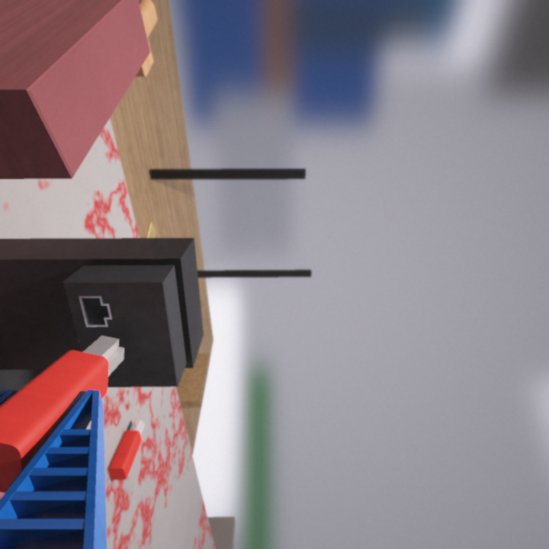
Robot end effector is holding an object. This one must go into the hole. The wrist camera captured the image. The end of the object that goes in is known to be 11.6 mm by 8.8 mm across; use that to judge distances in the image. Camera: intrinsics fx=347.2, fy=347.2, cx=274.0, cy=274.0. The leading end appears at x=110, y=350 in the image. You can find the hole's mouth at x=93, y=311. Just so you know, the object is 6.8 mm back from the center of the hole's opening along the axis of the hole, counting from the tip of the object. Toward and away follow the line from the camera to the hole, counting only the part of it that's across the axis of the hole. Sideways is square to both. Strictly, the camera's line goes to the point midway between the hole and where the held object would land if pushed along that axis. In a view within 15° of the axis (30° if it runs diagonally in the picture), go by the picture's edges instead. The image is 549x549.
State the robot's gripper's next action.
Swing the object's back end 7 degrees right and 2 degrees away from the camera, pivoting on its leading end. Turn it 11 degrees counterclockwise, as seen from its back end. Move the object 13.6 mm left and 5.3 mm toward the camera. Then guide it straight in.
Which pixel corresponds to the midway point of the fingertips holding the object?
x=54, y=398
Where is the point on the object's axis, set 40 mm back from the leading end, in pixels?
x=34, y=424
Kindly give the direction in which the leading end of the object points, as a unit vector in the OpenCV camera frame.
[0.05, -0.29, 0.96]
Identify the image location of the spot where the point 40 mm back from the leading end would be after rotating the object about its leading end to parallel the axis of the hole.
x=48, y=438
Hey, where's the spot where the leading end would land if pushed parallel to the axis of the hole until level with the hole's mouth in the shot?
x=117, y=340
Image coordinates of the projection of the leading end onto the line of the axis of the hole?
x=84, y=321
